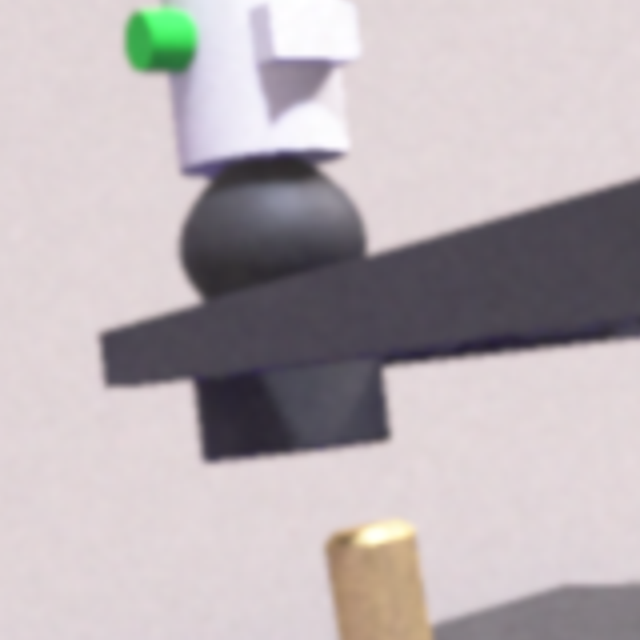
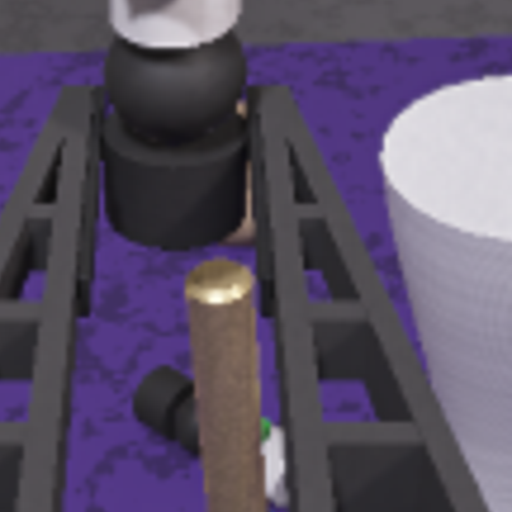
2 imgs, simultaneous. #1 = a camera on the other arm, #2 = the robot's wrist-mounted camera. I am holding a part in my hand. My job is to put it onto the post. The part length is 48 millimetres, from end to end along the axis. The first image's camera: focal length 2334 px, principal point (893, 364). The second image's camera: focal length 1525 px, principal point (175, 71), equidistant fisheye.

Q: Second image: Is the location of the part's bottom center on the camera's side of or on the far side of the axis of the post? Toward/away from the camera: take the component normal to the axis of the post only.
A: far side
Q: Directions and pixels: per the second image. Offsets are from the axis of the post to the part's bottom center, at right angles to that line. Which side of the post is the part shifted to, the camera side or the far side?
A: The far side, 2.7 mm.
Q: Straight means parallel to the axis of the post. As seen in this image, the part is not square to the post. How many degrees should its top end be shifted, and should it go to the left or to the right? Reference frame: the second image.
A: 5 degrees, to the left
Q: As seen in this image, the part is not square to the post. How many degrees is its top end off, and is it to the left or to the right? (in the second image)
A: 5 degrees, to the right
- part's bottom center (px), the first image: (298, 452)
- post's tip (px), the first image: (367, 527)
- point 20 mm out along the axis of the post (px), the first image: (332, 303)
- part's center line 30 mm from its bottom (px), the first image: (257, 111)
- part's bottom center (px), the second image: (175, 212)
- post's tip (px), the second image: (218, 275)
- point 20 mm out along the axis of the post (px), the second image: (206, 129)
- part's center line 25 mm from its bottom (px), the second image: (175, 15)
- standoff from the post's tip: 7.5 mm
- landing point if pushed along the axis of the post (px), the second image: (180, 264)
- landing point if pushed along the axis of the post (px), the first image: (311, 538)
